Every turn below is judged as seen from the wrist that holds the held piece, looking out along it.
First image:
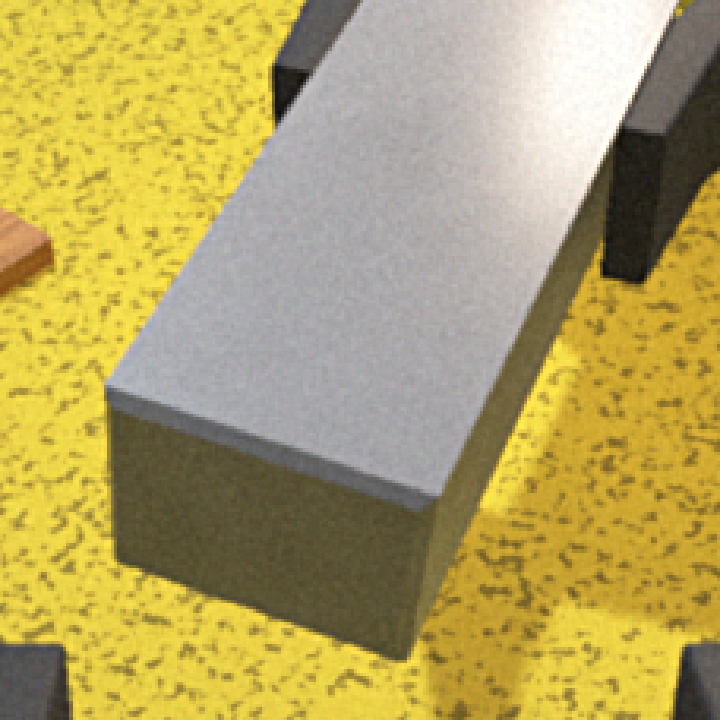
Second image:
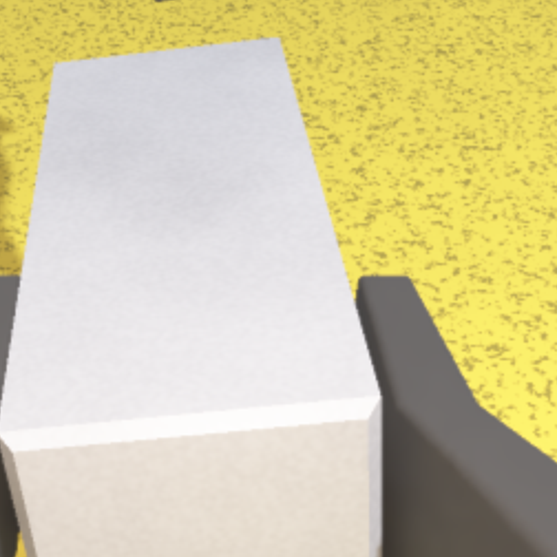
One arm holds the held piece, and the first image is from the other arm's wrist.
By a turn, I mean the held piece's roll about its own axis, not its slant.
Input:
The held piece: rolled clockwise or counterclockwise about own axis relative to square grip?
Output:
counterclockwise
